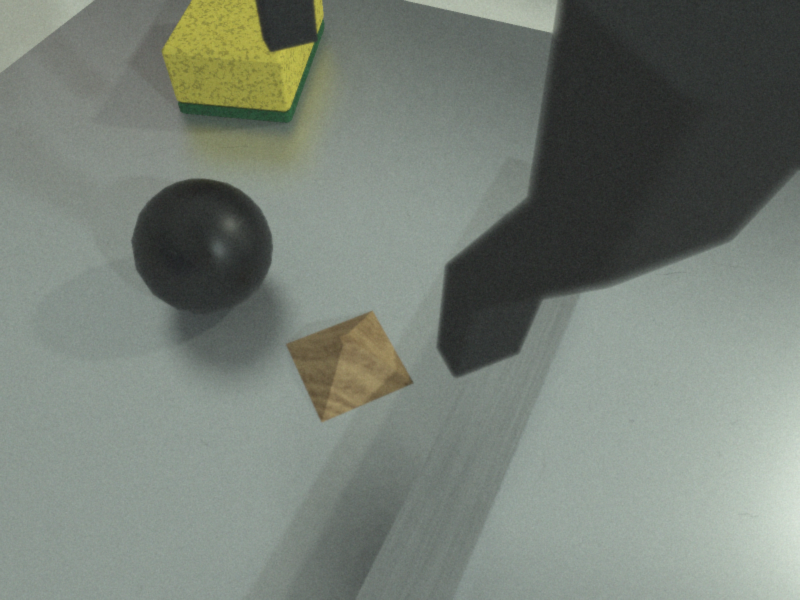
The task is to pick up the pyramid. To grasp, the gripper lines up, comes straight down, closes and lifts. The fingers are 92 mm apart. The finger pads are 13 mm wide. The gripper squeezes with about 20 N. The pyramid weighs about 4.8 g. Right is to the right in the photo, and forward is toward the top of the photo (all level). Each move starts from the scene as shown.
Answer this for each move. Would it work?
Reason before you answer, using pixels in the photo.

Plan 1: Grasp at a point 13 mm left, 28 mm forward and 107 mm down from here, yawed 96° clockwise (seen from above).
Open fingertips: (214, 369) and (460, 305)
Their height above the table: 10 mm
Way in: clear.
The fingers overlap it by 7 mm from their tips.
They meet a corner or a slope.
That's too steep for friction to hold.
Answer: No.

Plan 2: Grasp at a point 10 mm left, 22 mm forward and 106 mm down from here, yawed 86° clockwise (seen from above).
Open fingertips: (224, 401) and (459, 301)
Their height above the table: 11 mm
Way in: clear.
The fingers overlap it by 6 mm from their tips.
They meet a corner or a slope.
That's too steep for friction to hold.
Answer: No.
